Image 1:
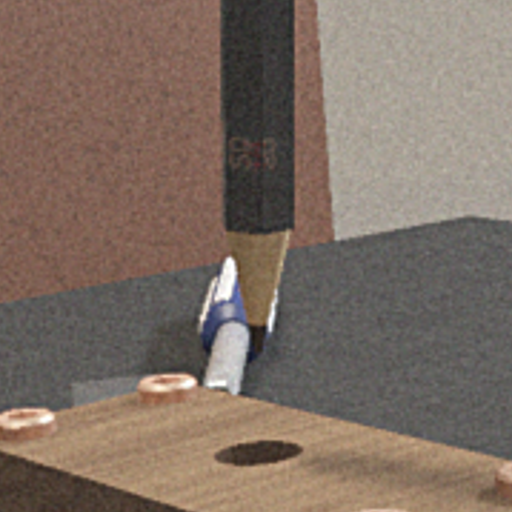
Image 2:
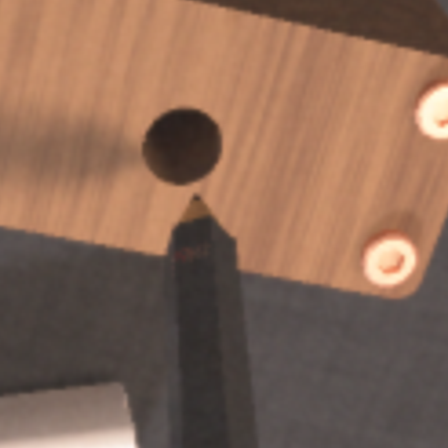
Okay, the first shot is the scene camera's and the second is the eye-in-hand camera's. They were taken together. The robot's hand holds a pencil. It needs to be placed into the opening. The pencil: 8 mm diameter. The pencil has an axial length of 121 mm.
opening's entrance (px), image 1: (258, 452)
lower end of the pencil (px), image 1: (258, 352)
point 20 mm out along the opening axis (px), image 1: (241, 266)
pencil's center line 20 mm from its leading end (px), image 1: (257, 164)
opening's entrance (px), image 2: (182, 146)
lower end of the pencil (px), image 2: (196, 197)
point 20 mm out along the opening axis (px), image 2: (209, 221)
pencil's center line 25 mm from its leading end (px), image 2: (203, 296)
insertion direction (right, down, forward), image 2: [-0.12, -0.62, 0.77]
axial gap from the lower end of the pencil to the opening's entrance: 10.5 mm
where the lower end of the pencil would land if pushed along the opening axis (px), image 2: (182, 159)
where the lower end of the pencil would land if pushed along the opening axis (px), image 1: (266, 449)
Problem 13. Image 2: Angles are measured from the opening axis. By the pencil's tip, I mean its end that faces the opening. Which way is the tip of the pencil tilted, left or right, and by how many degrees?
Right, 6 degrees
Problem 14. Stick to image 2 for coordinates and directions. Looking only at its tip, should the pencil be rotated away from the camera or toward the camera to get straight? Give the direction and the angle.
Toward the camera, 4°
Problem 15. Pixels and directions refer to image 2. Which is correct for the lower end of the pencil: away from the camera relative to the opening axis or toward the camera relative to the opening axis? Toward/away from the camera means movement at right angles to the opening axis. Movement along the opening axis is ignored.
away
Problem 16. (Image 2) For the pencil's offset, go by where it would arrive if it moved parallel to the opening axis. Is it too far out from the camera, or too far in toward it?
Too far out from the camera, 1.4 mm.
